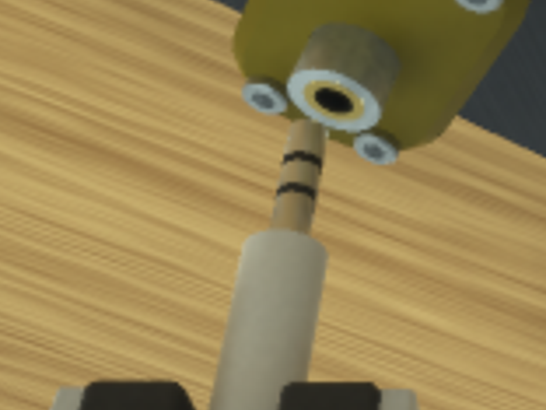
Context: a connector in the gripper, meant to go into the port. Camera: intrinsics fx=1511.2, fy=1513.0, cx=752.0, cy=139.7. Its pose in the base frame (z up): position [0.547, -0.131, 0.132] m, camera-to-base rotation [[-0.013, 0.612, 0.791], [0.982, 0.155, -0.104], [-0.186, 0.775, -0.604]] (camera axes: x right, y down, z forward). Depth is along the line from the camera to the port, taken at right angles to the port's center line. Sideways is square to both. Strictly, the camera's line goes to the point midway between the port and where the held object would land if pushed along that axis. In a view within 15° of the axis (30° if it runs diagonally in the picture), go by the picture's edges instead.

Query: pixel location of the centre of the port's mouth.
(333,100)

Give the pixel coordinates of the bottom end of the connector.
(310,126)

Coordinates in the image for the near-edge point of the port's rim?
(338,90)

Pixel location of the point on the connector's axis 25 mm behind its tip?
(264,364)

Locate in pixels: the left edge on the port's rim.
(314,92)

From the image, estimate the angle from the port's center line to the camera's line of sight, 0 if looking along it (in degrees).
57°

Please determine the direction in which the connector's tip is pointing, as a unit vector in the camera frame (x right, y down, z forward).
[-0.03, -0.79, 0.61]

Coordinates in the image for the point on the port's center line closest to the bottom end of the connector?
(314,142)

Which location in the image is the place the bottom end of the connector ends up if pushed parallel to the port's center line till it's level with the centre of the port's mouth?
(329,84)

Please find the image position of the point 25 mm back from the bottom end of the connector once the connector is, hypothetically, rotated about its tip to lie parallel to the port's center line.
(200,358)

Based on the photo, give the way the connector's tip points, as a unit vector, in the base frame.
[0.00, -0.21, -0.98]

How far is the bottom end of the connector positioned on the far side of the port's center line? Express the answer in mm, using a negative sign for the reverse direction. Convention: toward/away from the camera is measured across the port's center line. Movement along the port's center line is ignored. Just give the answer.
-2.2

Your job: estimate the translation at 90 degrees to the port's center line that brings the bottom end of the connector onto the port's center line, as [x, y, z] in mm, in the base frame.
[2.4, -0.1, 0.0]

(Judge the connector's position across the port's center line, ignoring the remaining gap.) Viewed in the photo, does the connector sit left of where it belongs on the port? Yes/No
Yes

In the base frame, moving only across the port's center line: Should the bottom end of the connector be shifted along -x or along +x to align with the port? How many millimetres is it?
+x, 2.4 mm

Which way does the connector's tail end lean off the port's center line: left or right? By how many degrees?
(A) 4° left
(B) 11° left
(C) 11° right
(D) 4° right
C

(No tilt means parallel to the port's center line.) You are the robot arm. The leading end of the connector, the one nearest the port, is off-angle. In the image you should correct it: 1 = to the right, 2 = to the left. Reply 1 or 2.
1

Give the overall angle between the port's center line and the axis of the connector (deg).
12°
